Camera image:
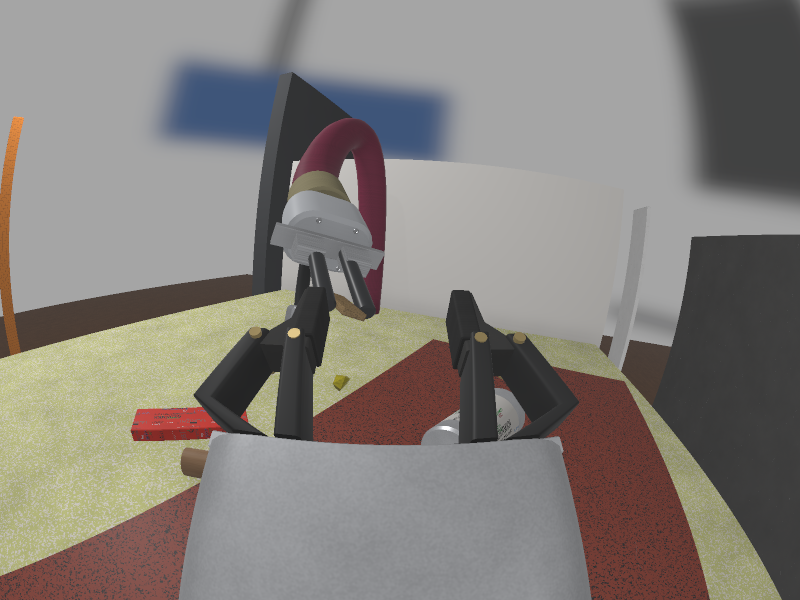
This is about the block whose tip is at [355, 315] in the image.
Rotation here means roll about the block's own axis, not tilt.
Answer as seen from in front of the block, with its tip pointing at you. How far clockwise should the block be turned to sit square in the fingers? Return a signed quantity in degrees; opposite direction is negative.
-7
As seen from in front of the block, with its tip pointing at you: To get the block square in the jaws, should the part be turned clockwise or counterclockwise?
Counterclockwise
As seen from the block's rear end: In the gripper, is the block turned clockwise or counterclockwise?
Counterclockwise
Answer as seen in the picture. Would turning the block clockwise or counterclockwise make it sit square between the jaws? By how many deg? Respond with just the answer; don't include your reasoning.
7° counterclockwise
